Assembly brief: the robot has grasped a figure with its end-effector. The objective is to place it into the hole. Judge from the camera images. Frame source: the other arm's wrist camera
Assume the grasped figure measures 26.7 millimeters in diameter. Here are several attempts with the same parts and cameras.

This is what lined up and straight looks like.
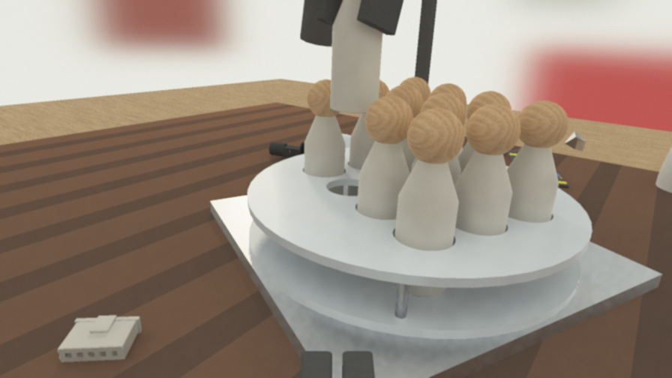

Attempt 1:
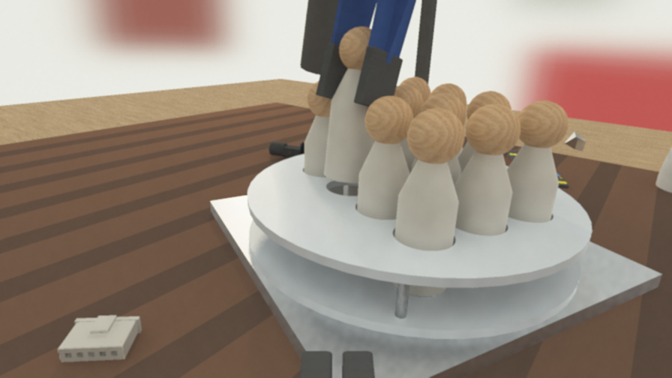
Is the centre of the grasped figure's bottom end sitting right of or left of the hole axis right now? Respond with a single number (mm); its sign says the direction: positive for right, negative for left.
-2.4

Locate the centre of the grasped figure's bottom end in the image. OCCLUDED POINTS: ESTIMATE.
(346, 176)

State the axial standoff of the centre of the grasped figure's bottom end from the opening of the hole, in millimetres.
7.1 mm

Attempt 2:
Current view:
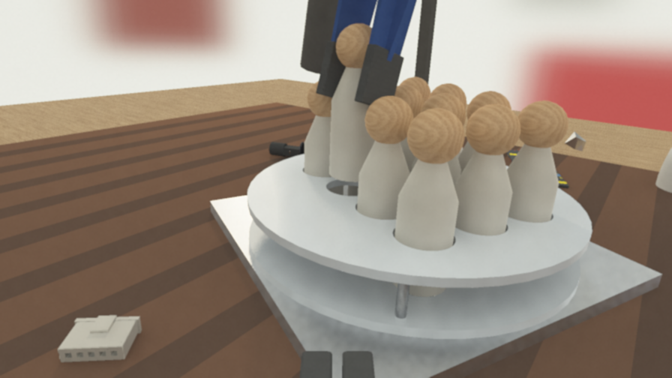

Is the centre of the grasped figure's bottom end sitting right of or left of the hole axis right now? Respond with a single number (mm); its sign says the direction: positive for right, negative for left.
+0.6

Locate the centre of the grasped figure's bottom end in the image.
(351, 174)

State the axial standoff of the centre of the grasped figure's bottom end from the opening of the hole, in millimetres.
8.2 mm

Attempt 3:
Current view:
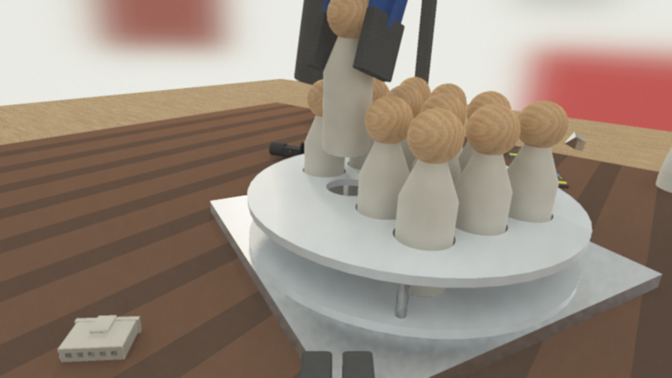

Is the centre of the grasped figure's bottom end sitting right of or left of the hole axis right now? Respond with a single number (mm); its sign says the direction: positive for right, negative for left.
-3.7

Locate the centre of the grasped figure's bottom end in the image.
(345, 148)

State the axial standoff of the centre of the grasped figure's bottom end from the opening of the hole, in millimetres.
24.7 mm
